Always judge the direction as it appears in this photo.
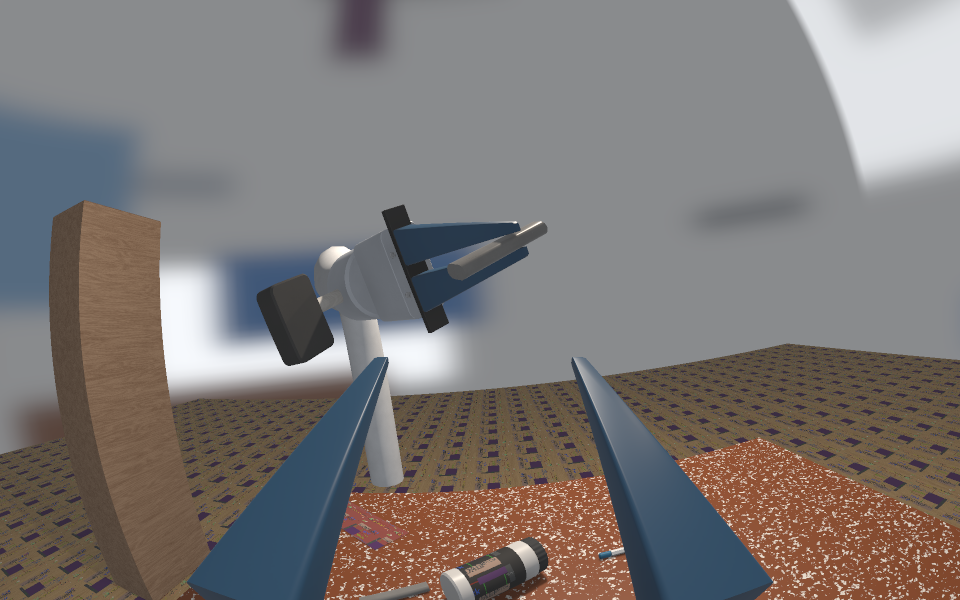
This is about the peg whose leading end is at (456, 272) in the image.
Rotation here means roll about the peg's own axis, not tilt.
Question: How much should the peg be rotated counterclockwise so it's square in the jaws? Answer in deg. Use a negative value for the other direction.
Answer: 16
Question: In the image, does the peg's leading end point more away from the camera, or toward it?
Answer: Toward
